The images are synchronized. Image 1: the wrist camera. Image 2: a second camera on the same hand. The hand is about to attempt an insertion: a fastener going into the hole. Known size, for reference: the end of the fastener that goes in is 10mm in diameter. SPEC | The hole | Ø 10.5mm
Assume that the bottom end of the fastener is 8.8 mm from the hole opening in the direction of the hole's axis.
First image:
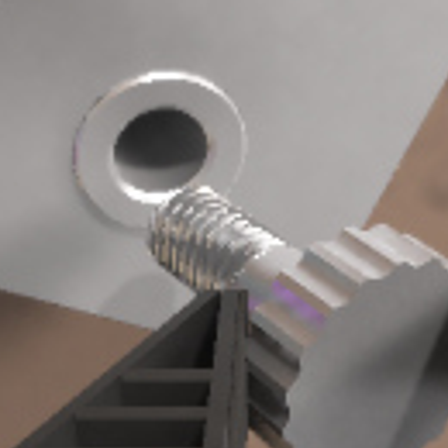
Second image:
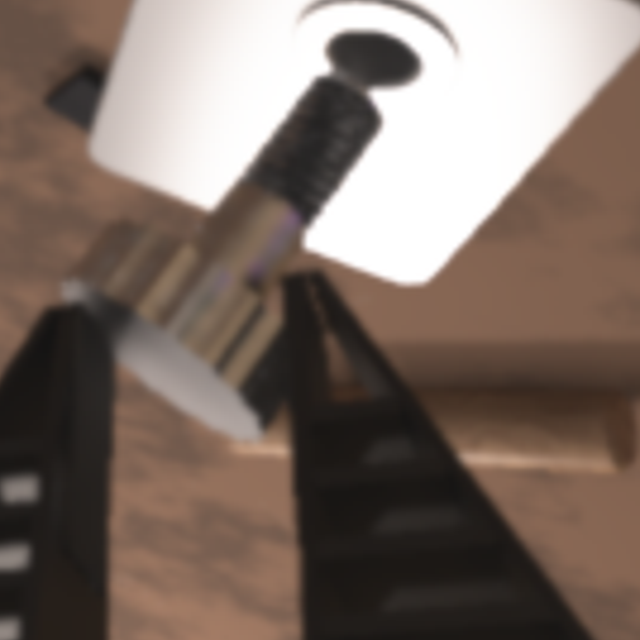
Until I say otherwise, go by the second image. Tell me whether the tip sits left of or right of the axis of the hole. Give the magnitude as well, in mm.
left, 1.4 mm
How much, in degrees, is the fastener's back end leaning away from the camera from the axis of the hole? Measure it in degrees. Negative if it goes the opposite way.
7
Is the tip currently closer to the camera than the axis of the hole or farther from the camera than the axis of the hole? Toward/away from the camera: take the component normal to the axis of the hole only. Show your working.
The second image: tip at [349, 100], hole at [373, 59]
The first image: tip at [183, 226], hole at [162, 154]
Let g be the gap along the axis, d the offset away from the second image's camera, and s the offset to the right in the second image
s ≈ -1.4 mm
In the second image it looks 4.8 mm out along the axis: 0.8 g + 0.6 d = 4.8
In the first image it looks 7.8 mm out along the axis: 0.51 g - 0.69 d - 0.51 s = 7.8
Solving: g = 8.8 mm, d = -3.8 mm
Answer: closer
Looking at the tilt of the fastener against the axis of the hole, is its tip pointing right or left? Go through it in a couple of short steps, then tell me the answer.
Tip at [349, 100]
30 mm back along its center line: [185, 326]
If it were straight, that would be at [282, 358]
The difference has a component of 103.7 px left
At about 10.67 px/mm, that's 103.7 / 10.67 = 9.7 mm
Its back end leans asin(9.7 / 30) = 19° that way, so its tip points right
Answer: right
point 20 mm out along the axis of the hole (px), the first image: [205, 248]
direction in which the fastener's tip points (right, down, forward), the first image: [-0.61, -0.42, 0.67]
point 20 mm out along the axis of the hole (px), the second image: [335, 210]
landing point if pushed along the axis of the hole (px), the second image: [366, 37]
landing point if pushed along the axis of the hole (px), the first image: [165, 185]
